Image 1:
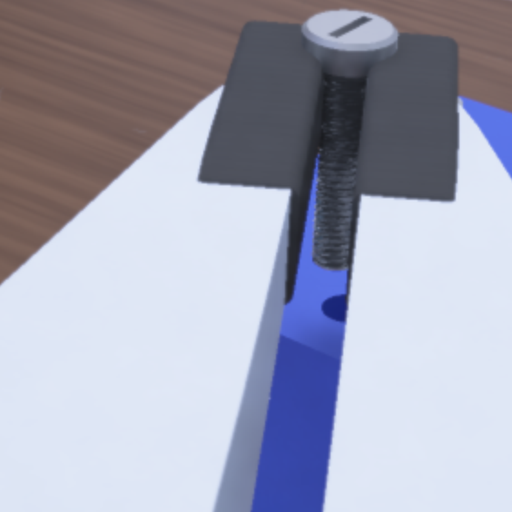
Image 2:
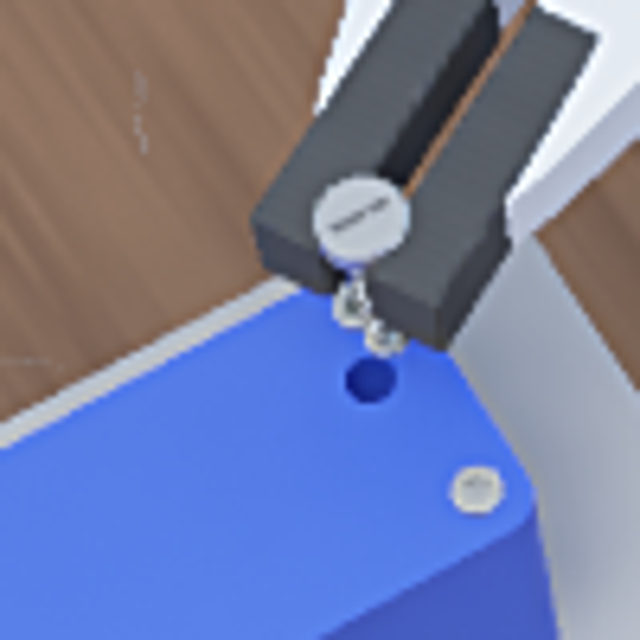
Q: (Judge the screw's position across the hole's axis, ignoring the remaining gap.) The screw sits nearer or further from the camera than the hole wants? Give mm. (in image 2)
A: Further, 1 mm.

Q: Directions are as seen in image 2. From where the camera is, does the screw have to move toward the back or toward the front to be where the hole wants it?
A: front

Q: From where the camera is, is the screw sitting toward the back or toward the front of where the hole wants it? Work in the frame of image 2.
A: back

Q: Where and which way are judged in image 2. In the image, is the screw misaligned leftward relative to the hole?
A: No
